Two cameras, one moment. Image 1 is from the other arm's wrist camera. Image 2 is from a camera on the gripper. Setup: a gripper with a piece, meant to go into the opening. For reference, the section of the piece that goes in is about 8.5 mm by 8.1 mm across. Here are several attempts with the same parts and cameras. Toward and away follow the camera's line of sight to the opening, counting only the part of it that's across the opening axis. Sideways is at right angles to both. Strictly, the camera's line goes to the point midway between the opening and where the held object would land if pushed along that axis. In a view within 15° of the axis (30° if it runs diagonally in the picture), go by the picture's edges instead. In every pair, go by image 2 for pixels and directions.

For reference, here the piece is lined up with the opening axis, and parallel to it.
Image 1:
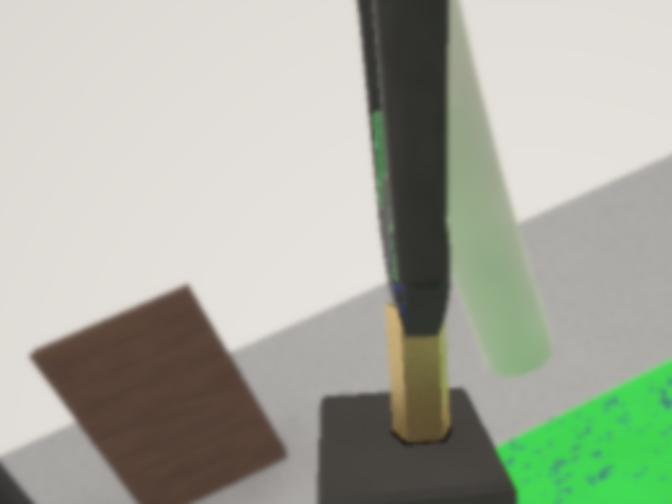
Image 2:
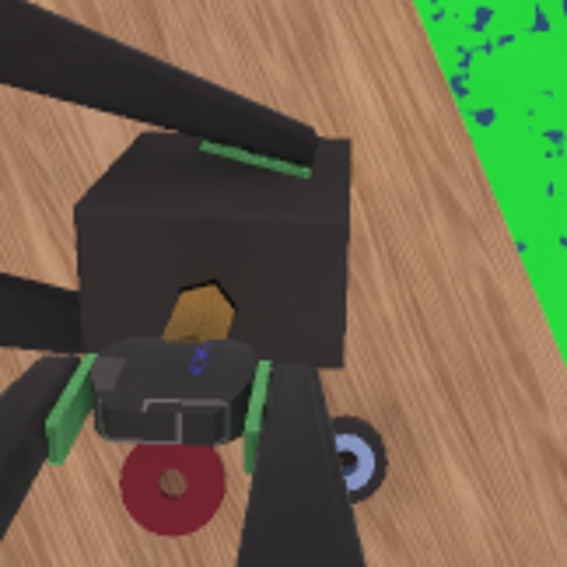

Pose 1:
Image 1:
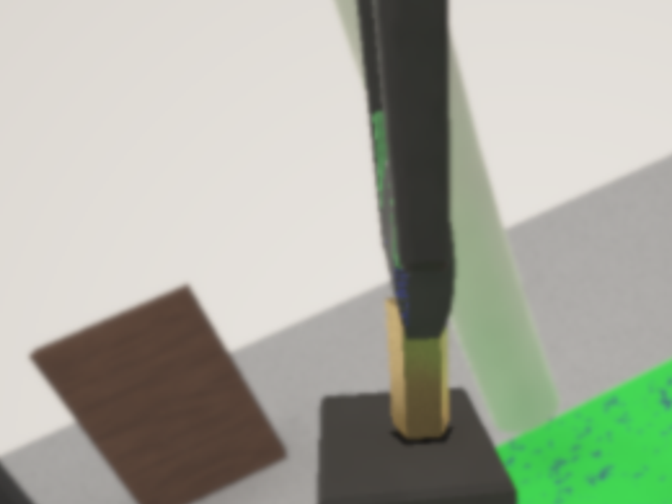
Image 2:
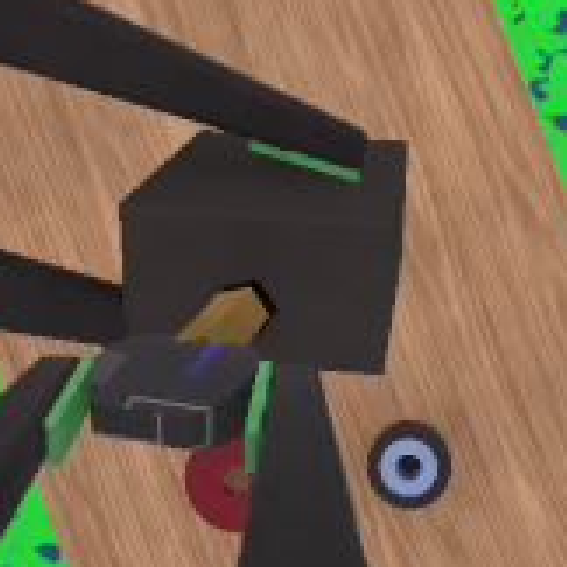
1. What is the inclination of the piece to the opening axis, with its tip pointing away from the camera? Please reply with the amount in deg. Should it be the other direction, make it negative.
-3

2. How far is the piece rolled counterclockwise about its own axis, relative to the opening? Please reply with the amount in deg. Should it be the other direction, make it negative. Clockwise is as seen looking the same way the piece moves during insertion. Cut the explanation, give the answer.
0
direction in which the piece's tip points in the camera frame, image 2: [0.25, -0.36, 0.90]

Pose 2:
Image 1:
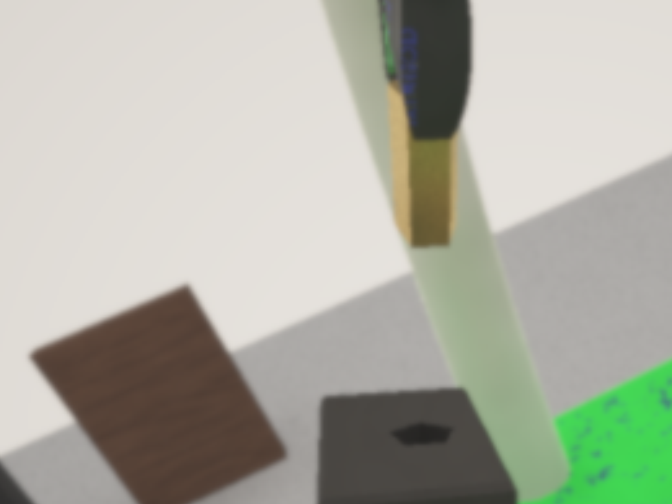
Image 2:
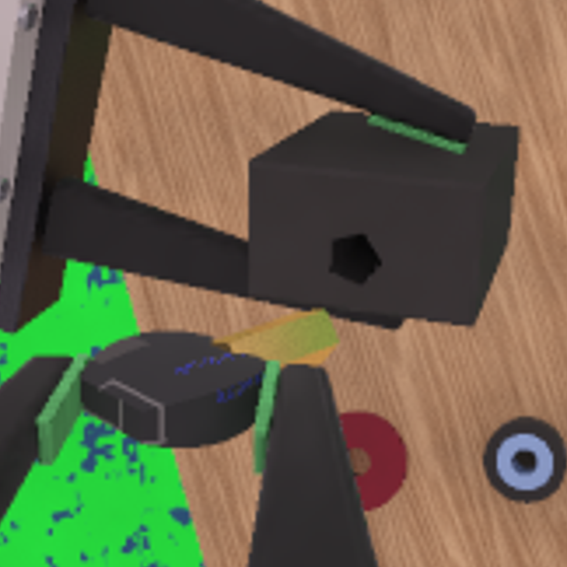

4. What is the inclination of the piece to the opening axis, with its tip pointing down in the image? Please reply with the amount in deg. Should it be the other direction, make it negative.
2

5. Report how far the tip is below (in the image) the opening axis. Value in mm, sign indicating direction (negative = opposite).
2.3

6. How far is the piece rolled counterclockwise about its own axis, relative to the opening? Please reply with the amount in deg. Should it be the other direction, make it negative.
0
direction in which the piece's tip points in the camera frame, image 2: [0.68, -0.23, 0.70]

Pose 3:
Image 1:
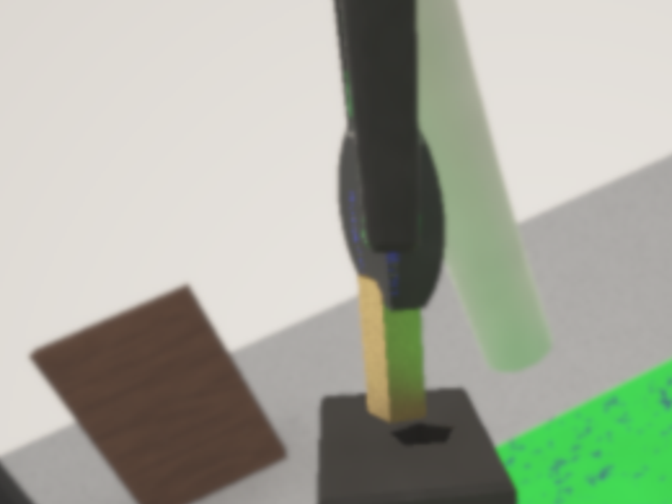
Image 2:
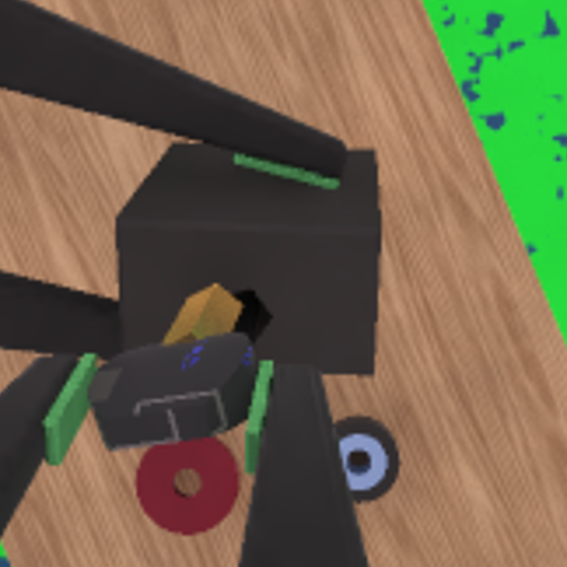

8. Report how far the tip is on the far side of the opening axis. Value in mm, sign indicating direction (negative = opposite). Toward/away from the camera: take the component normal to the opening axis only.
-2.3

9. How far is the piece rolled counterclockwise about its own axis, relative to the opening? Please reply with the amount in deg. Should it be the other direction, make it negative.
13
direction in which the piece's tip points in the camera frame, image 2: [0.09, -0.37, 0.92]
